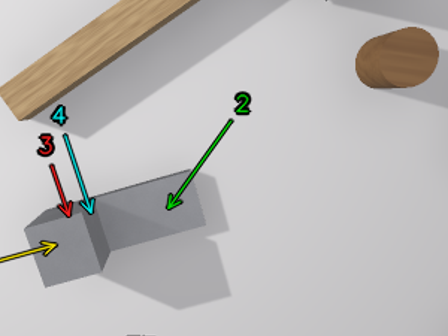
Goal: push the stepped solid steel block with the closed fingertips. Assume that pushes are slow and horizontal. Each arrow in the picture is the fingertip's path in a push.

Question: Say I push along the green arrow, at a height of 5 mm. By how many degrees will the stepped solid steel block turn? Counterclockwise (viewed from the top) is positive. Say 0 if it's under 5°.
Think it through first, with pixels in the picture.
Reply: The push goes from (231, 120) to (168, 208).
In the picture, it goes mostly down.
The center of mass is at (94, 230). Projected to the push's height, it's at (97, 225).
The push's line passes right of the center of mass.
Pushing down, right of the center of mass, turns it clockwise.
Answer: -13
